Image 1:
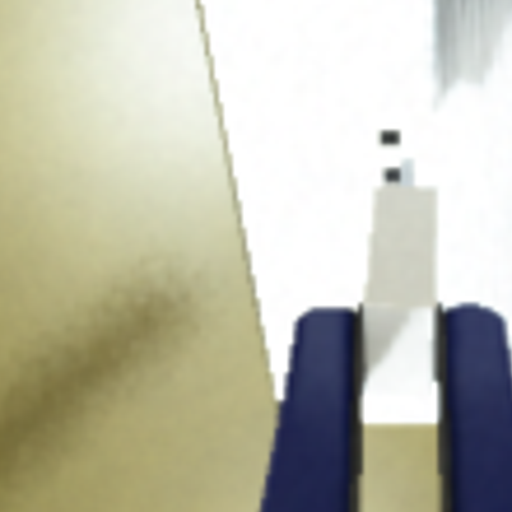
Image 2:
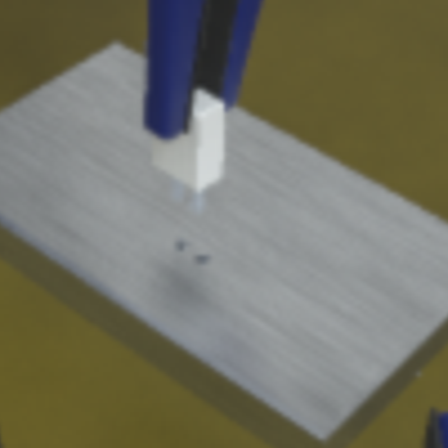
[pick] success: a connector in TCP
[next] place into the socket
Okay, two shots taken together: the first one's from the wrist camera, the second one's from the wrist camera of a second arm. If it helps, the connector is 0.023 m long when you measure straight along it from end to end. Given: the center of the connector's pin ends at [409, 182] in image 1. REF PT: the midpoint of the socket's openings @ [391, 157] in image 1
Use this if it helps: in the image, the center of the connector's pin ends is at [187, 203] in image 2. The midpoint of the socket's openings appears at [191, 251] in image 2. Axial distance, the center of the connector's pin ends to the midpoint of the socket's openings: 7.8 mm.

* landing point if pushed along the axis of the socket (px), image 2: [186, 235]
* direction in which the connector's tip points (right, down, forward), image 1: [0.04, -0.60, 0.80]
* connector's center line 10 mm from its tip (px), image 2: [187, 159]
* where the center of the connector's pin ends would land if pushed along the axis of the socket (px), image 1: [413, 131]
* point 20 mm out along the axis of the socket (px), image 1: [376, 297]

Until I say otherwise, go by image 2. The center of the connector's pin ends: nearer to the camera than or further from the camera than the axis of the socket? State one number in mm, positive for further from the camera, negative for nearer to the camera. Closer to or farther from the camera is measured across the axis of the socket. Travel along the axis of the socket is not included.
+4.1
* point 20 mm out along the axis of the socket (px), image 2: [194, 166]
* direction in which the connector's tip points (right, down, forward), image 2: [-0.02, 0.75, 0.67]

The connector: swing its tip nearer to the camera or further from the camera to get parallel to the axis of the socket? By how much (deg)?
further, 3°

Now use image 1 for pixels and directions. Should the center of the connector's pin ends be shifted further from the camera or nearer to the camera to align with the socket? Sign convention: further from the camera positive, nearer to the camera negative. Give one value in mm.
+3.7

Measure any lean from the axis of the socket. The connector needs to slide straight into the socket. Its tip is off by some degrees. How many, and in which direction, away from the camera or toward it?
3 degrees, away from the camera.
